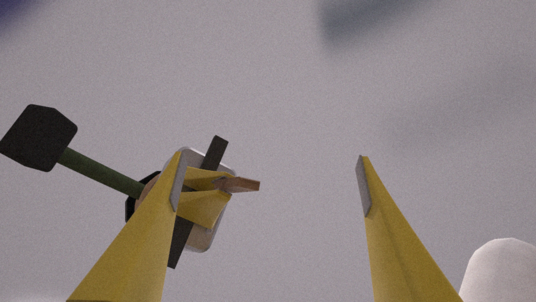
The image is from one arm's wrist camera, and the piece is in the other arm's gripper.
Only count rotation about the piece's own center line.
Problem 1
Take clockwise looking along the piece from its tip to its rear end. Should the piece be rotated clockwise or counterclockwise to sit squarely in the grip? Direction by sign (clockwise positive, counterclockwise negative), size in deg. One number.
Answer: 14
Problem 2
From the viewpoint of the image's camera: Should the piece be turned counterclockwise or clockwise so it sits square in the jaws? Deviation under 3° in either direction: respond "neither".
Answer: Clockwise
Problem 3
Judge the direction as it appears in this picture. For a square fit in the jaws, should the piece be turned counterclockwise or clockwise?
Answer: Clockwise
